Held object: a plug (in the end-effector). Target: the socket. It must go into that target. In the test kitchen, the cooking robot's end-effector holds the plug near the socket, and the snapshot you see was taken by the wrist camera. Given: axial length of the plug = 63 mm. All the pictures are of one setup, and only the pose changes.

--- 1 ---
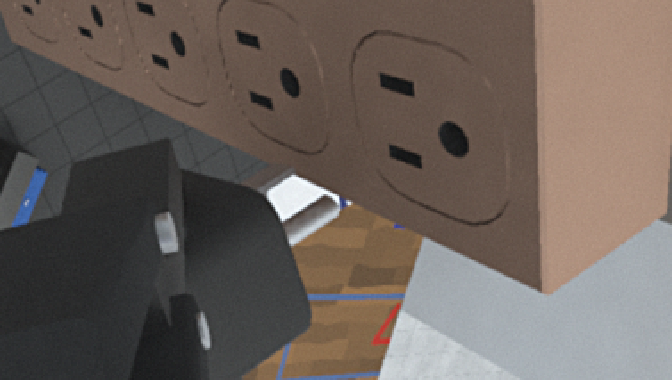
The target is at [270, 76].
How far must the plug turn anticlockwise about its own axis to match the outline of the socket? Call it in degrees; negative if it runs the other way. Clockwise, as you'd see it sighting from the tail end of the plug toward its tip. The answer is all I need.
-8.9

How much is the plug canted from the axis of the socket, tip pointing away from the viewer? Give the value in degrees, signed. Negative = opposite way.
+1.5

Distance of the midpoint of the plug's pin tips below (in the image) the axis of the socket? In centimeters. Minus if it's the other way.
+2.43

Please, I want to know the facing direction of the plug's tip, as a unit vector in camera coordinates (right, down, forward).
[0.80, -0.51, 0.32]

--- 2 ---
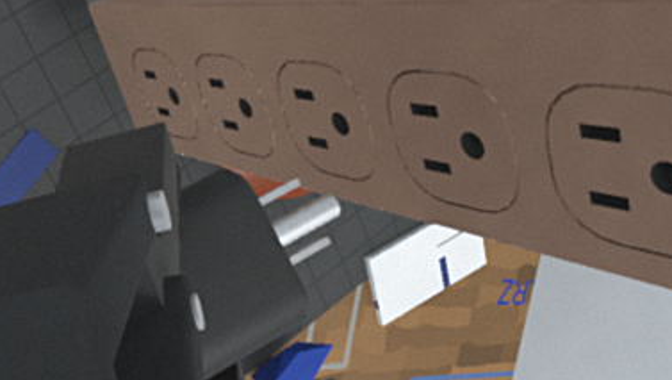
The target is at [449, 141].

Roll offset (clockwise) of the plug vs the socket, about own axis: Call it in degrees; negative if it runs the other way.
-23.5

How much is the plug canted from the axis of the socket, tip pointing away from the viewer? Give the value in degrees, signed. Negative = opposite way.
-2.1

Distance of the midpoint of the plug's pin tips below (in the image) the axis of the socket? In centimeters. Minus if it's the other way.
-0.25

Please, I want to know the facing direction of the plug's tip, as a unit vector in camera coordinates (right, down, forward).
[0.84, -0.46, 0.27]

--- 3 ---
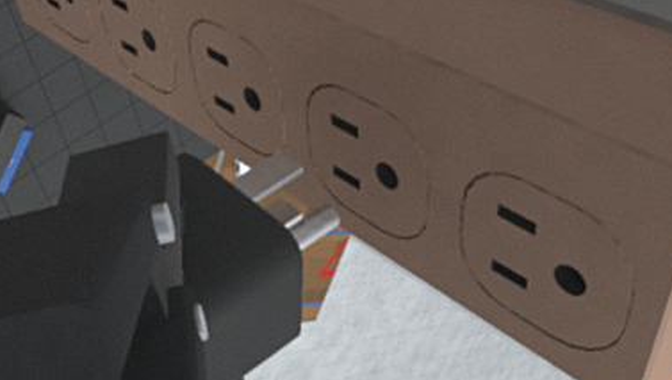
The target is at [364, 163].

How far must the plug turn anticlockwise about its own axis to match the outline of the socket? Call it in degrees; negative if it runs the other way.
+6.5

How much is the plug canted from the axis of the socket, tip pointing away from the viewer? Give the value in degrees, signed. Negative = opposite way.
+0.4

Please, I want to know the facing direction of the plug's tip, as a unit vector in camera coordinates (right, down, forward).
[0.79, -0.51, 0.33]

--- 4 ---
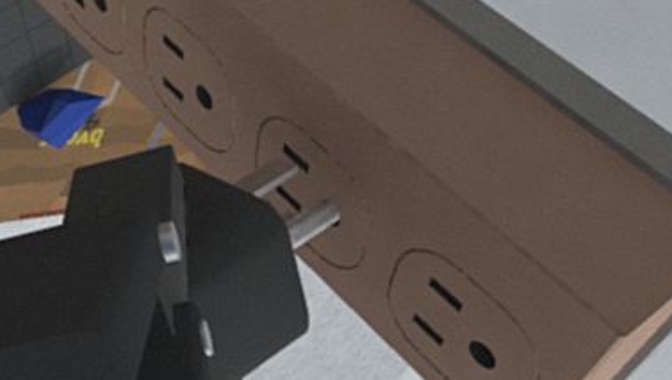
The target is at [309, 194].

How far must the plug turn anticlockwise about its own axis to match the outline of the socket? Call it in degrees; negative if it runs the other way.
-26.5

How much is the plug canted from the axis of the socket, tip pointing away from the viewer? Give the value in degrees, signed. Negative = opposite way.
0.0

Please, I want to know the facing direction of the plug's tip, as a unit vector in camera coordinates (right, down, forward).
[0.80, -0.51, 0.32]

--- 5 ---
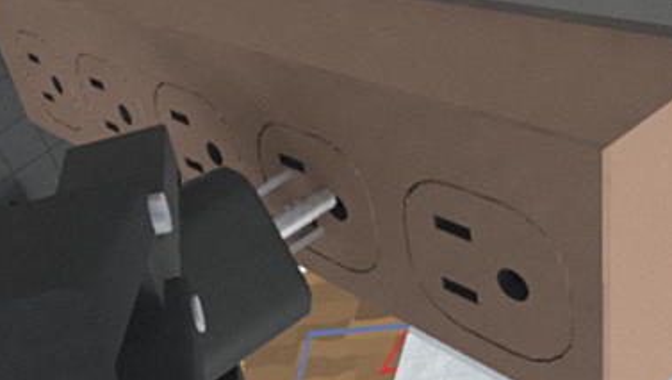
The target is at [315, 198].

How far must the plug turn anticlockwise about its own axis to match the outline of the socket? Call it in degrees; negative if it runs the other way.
-28.6

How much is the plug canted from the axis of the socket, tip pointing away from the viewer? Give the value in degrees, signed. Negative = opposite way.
-1.0

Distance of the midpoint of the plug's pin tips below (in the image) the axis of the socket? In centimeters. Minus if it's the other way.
-0.01

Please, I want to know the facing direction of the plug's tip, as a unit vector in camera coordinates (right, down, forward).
[0.81, -0.51, 0.30]

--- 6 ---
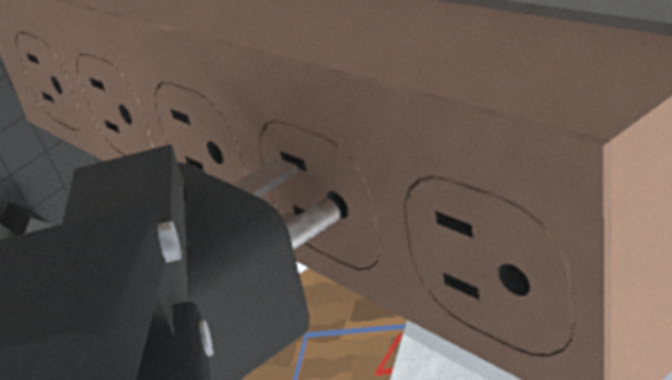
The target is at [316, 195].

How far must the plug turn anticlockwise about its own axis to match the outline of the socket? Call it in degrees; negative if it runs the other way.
0.0

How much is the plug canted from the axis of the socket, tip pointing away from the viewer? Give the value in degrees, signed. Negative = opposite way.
0.0

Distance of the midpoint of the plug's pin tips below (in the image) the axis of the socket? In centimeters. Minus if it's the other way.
0.00

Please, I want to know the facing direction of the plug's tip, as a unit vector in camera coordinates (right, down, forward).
[0.80, -0.51, 0.32]

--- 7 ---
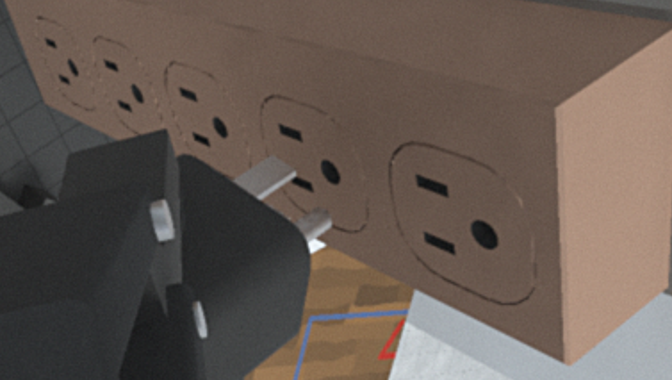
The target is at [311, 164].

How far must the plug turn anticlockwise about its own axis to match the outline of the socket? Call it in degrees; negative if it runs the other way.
+19.5

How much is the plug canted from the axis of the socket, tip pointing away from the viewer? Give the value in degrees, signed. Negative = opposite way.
+9.0

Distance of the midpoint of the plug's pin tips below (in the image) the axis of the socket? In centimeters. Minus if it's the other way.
+0.52

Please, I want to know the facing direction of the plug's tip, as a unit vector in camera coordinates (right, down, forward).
[0.73, -0.50, 0.46]

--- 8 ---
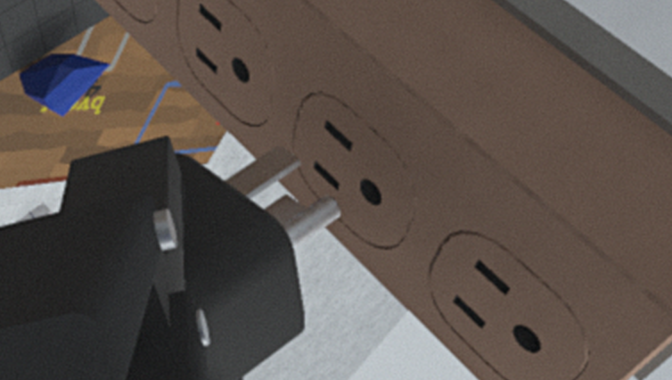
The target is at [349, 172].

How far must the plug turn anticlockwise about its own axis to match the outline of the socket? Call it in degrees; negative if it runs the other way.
-17.9

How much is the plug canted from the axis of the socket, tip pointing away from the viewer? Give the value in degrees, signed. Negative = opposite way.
-3.4

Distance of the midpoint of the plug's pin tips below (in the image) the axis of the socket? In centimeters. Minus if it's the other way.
-0.11

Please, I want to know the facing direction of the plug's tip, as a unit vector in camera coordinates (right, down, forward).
[0.79, -0.54, 0.27]
